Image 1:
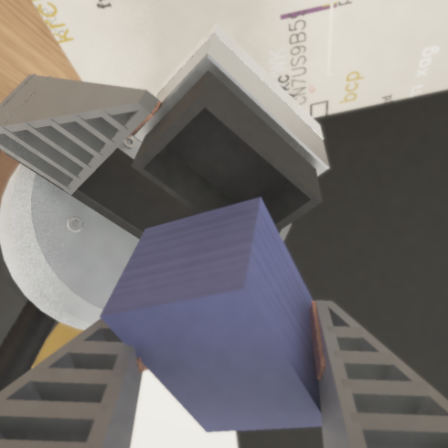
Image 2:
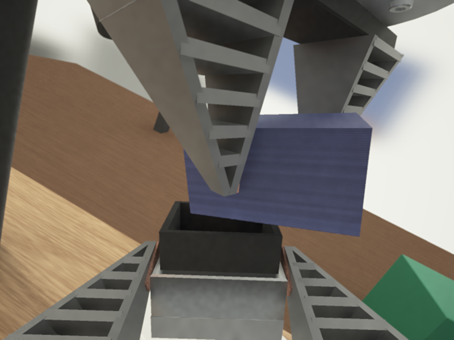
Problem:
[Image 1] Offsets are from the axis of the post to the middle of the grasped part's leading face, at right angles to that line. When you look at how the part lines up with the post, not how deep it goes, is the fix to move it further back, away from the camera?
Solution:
No

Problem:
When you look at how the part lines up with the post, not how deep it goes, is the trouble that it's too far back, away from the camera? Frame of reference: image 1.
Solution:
Yes

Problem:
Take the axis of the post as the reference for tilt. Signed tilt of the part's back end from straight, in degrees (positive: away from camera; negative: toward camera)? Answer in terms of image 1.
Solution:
-2°

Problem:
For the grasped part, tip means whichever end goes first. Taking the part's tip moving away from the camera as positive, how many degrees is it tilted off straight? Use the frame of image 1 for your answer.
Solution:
2°

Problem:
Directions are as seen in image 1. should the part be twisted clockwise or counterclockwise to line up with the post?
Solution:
counterclockwise

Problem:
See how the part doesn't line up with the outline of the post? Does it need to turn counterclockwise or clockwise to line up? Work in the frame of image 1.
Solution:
counterclockwise

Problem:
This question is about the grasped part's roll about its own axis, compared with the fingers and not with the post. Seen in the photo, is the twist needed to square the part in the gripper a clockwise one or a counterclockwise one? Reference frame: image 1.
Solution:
It's a clockwise twist.

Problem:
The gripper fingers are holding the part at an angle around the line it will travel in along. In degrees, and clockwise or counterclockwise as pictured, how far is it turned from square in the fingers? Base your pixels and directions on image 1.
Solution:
27 degrees, counterclockwise

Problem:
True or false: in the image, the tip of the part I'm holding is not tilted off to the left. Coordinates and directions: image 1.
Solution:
True

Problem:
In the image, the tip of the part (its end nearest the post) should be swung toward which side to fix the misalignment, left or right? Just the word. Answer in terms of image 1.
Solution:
left

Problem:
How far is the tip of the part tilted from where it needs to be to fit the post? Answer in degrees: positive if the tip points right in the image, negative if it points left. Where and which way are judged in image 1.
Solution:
+6°

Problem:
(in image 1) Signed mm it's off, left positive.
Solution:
-4.6 mm
